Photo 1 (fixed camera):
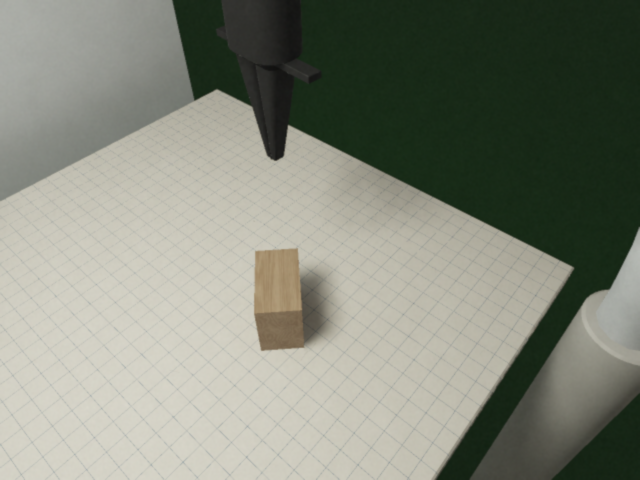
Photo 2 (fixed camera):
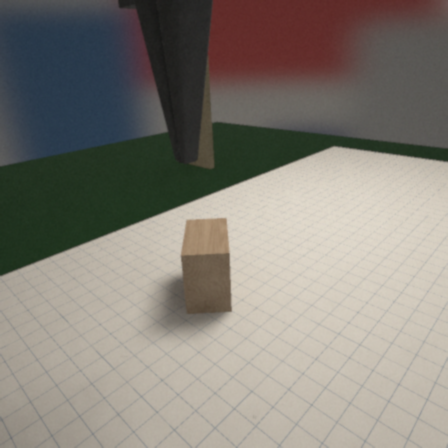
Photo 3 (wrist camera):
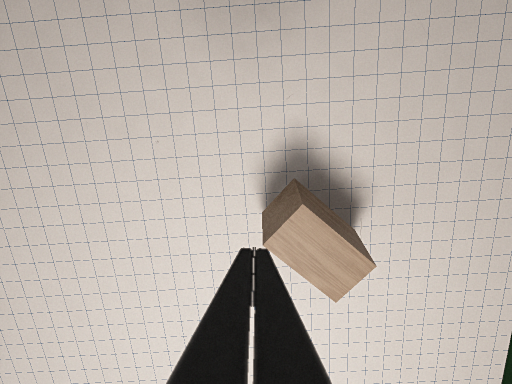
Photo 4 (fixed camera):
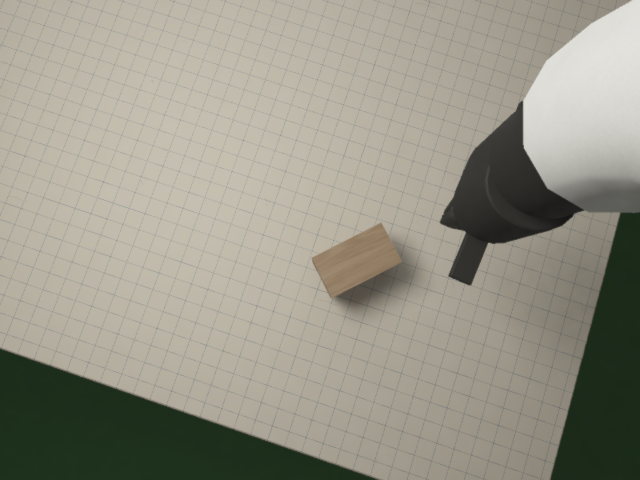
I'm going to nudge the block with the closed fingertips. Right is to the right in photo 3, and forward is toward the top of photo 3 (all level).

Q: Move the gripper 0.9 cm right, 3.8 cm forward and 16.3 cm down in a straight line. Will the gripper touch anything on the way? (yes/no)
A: yes
